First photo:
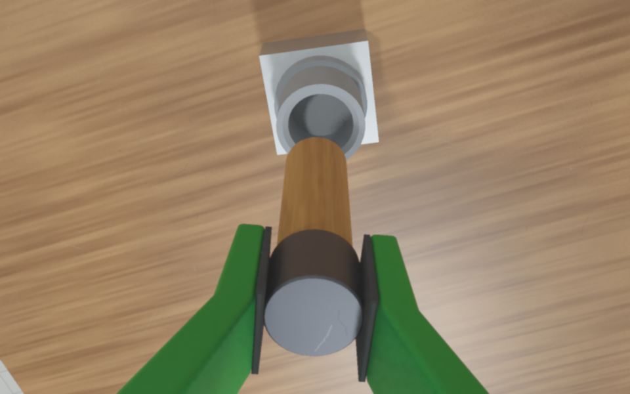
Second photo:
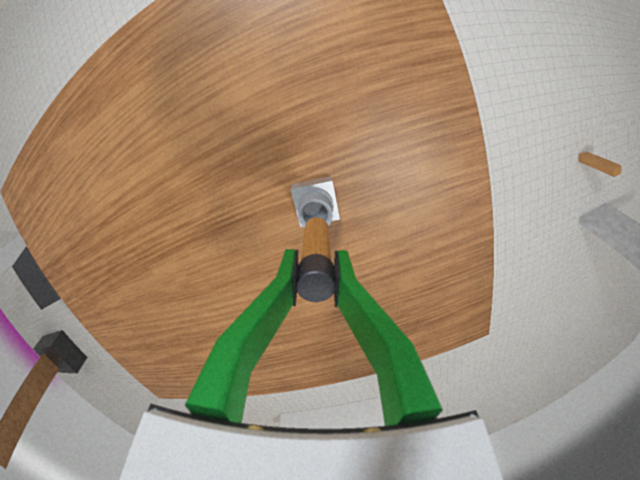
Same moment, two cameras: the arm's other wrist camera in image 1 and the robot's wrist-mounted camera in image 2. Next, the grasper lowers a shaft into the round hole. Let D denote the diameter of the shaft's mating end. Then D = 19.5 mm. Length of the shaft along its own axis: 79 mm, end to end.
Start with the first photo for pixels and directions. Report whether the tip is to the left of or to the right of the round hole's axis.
left
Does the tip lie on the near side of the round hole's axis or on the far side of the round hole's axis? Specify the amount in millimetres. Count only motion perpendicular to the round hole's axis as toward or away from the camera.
1.3 mm to the far side
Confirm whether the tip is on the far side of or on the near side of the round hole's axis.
far side
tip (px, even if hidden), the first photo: (316, 162)
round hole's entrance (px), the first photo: (320, 127)
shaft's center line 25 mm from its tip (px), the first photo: (315, 199)
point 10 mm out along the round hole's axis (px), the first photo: (320, 138)
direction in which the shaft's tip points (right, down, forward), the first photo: [0.01, -0.47, 0.88]
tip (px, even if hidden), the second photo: (316, 227)
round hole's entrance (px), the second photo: (315, 215)
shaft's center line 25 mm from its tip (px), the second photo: (316, 242)
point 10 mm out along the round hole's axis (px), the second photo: (315, 220)
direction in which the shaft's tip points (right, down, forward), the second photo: [0.01, -0.46, 0.89]
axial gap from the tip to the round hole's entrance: 27.1 mm
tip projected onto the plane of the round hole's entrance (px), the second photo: (316, 214)
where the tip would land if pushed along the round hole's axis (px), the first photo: (316, 130)
